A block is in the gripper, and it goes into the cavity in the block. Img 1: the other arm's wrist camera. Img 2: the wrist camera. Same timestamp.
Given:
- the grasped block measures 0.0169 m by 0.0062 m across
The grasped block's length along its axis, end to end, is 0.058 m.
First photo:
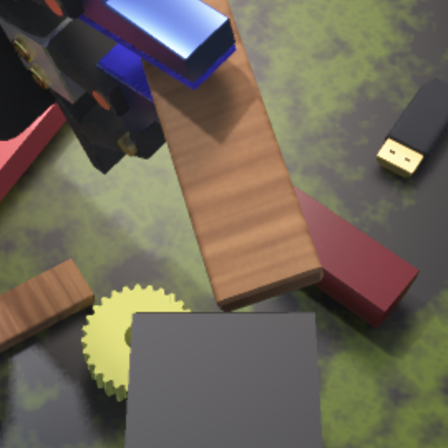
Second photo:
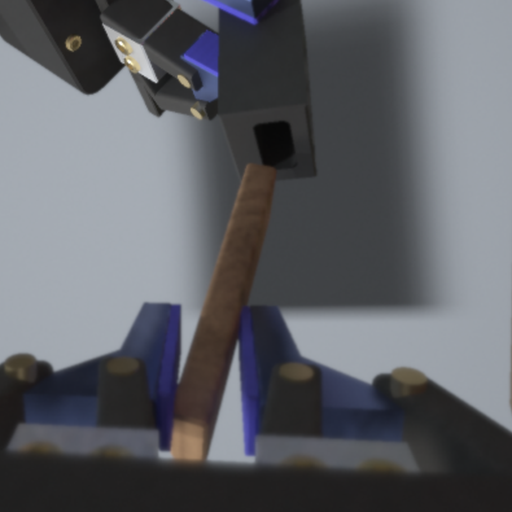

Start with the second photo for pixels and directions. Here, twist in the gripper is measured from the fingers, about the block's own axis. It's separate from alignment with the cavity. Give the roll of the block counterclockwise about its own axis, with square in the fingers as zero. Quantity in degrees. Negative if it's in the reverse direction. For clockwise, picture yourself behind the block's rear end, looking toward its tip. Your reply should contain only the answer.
-1.7
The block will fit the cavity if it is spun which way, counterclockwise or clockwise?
counterclockwise
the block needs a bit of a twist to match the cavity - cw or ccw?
ccw
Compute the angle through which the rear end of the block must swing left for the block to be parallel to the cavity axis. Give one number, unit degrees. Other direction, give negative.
-12.3
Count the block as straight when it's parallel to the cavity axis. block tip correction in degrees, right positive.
-12.3
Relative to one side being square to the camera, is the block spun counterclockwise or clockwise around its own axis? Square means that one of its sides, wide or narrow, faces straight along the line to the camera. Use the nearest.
counterclockwise
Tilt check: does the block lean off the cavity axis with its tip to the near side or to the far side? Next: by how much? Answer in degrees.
far side, 15.4°
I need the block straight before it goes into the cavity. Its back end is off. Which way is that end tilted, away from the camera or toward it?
Toward the camera.
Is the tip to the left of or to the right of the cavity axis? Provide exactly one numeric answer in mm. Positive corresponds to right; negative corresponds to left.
-3.8
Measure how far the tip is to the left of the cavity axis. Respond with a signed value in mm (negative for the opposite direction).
+3.8
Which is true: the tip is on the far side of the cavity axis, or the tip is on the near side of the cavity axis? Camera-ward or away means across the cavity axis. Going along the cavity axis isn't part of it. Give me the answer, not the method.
far side
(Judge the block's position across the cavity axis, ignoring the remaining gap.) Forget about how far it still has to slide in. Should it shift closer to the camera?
Yes
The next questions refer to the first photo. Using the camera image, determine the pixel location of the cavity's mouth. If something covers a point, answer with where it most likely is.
[218, 338]
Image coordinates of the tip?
[271, 293]
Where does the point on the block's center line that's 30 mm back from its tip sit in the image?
[216, 127]
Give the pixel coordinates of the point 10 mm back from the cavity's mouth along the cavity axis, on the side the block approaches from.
[218, 283]
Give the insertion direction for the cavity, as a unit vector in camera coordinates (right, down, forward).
[-0.03, 0.89, -0.46]
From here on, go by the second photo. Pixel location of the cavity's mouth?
[276, 147]
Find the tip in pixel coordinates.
[259, 191]
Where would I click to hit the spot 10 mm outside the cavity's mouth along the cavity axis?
[277, 188]
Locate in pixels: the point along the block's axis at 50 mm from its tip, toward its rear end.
[199, 400]
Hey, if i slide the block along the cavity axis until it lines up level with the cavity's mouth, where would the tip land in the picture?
[258, 169]
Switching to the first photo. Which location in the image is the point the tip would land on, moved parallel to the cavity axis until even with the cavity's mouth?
[272, 325]
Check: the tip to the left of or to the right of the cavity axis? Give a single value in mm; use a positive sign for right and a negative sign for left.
+8.3
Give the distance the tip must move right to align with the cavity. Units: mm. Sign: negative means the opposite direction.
-8.3
